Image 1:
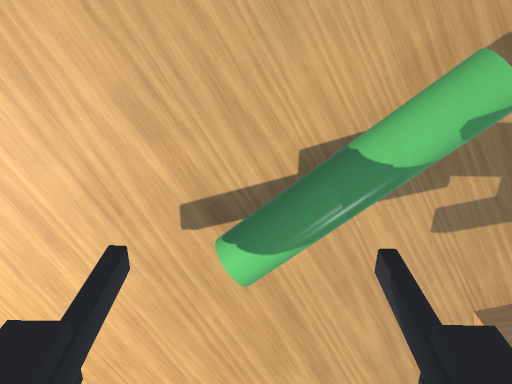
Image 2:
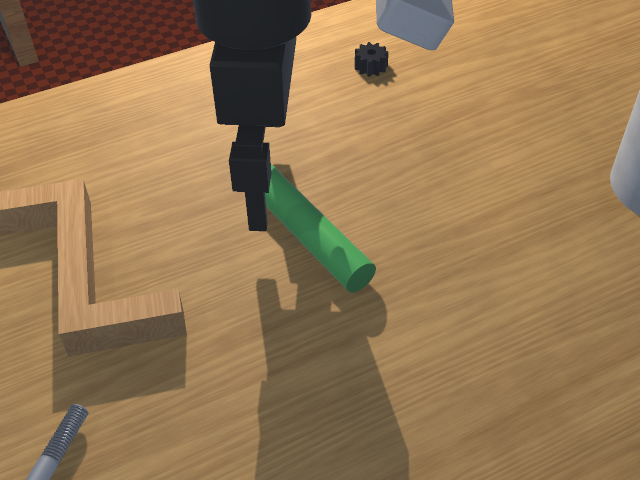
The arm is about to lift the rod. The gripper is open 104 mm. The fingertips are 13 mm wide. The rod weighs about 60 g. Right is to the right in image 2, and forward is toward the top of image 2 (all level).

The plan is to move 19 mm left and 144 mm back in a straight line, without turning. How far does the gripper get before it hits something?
About 40 mm
